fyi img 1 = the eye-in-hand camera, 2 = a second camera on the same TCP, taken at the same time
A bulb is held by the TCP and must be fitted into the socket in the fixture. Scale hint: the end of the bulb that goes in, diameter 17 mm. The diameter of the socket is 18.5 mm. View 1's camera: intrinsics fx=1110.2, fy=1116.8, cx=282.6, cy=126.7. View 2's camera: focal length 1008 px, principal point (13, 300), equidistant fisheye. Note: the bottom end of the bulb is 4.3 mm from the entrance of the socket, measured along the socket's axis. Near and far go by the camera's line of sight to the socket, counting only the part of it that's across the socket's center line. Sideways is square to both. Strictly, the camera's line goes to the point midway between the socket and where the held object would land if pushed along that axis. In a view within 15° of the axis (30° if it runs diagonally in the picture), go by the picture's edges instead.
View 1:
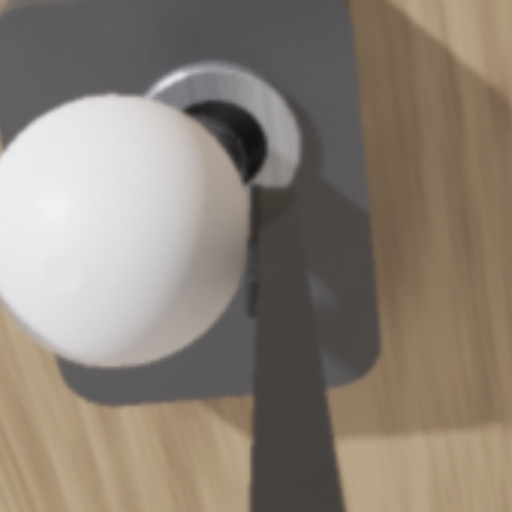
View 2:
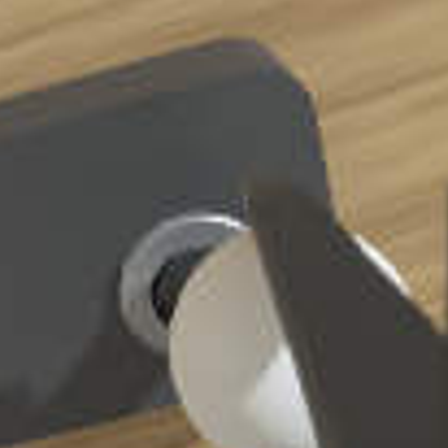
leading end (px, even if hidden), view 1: (201, 161)
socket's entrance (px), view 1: (215, 147)
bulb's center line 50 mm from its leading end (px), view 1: (84, 256)
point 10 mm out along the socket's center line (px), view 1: (212, 175)
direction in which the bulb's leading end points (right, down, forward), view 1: [0.23, -0.21, 0.95]
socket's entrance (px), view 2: (199, 291)
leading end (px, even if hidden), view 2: (199, 292)
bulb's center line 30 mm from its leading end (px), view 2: (269, 332)
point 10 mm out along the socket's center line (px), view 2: (208, 318)
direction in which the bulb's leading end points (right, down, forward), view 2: [-0.19, -0.22, 0.96]
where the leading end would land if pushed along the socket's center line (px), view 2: (195, 281)
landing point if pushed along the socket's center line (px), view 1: (202, 150)

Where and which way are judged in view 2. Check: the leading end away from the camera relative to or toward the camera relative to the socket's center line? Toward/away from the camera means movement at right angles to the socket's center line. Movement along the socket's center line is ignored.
toward

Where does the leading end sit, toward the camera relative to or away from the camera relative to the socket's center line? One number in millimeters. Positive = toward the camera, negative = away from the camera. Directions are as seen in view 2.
2

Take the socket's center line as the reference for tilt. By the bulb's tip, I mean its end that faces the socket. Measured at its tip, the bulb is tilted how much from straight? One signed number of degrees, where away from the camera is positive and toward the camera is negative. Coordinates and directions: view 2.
+11°

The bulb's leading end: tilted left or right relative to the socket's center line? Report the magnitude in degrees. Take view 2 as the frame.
left, 16°

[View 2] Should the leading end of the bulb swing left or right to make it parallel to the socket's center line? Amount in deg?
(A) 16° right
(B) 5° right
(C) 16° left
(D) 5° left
A

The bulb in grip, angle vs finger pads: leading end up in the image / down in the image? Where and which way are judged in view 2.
down

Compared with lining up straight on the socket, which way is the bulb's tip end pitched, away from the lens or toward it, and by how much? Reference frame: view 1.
Away from the lens, 12°
